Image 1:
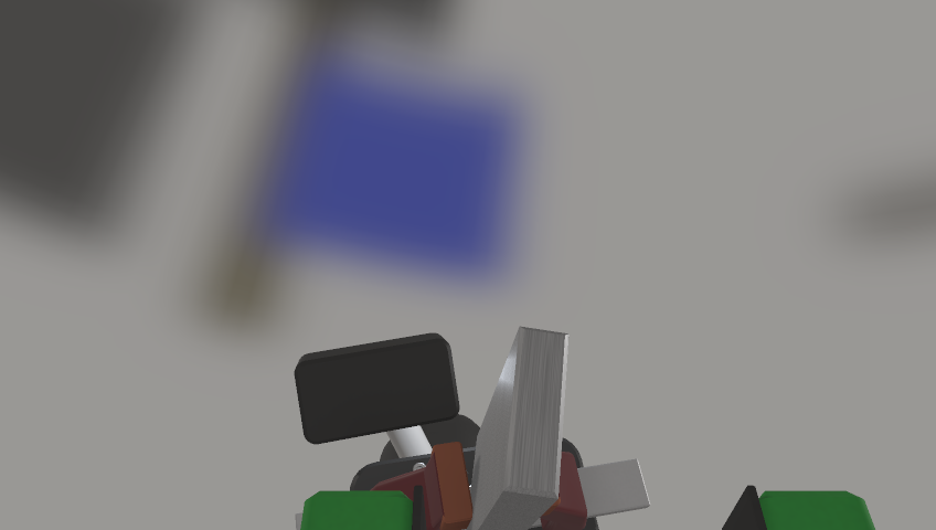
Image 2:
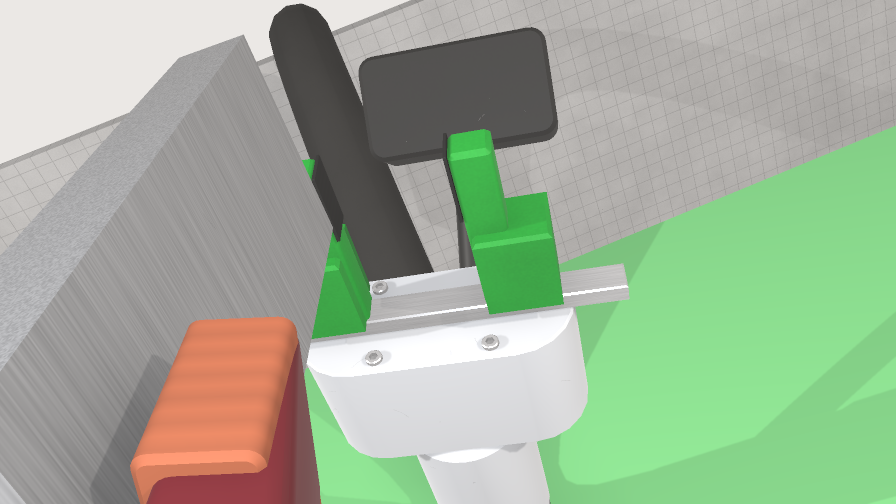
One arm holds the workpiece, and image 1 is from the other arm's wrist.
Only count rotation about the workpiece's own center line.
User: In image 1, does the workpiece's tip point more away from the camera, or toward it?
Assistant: toward

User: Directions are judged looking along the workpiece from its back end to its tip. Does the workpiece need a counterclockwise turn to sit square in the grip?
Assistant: no
